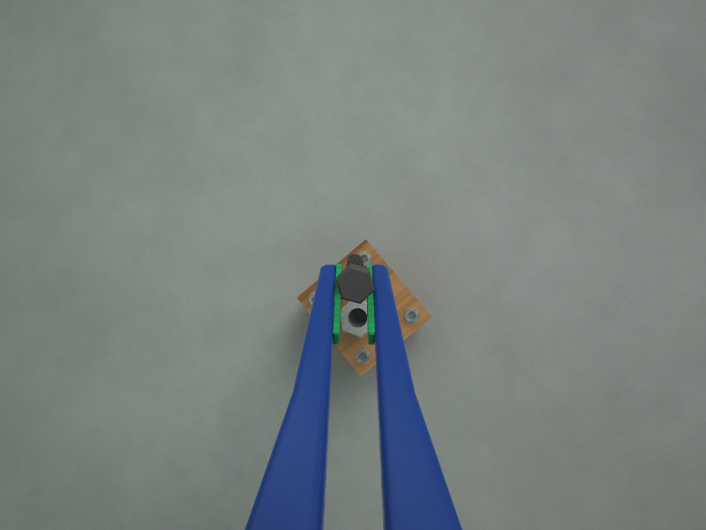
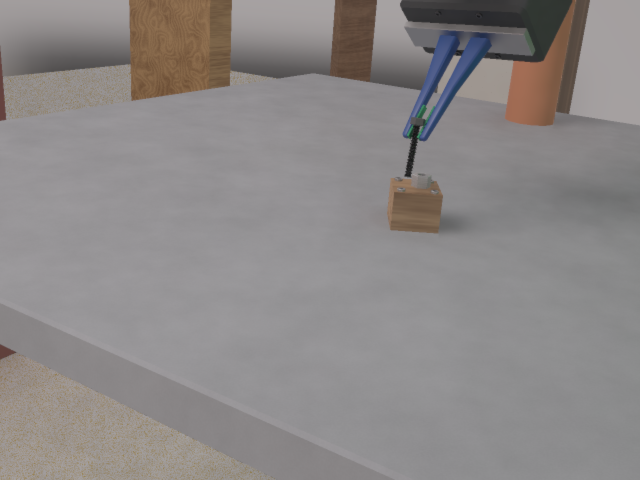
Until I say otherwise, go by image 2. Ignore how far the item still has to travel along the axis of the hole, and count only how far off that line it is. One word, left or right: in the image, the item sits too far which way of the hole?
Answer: left
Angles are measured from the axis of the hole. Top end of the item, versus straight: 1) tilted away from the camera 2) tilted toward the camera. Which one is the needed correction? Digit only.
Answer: 2
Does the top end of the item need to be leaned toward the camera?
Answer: Yes
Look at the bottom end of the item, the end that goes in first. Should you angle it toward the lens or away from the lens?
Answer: away
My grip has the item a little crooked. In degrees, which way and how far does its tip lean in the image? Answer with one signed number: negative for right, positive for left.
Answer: 4°
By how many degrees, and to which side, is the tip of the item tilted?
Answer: 4° to the left
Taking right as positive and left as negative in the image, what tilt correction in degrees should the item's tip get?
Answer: 4°
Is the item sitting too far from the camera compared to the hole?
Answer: No
